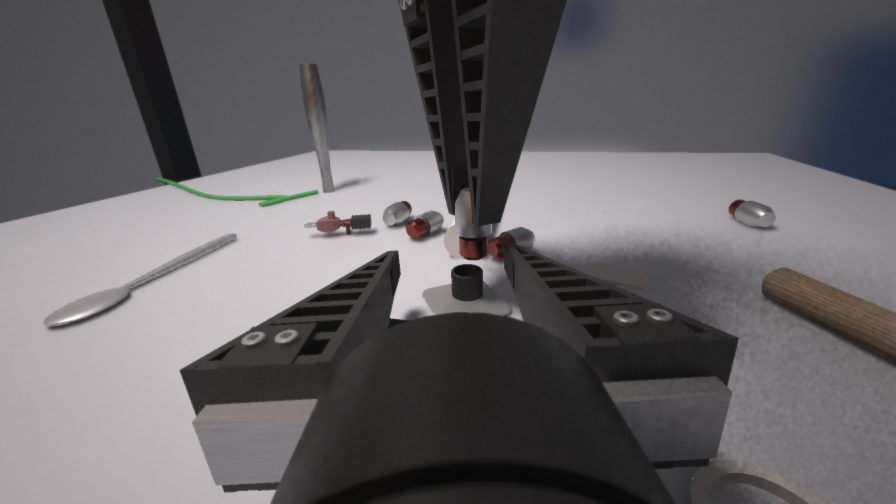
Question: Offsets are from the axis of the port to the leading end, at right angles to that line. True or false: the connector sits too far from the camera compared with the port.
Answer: False
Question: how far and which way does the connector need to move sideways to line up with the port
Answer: 3.6 mm left
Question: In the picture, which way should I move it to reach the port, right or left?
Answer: left
